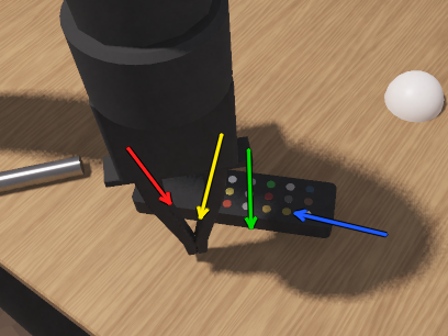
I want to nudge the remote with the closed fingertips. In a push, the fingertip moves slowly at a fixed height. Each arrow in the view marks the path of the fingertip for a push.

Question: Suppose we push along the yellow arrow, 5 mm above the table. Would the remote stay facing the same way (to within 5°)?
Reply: No
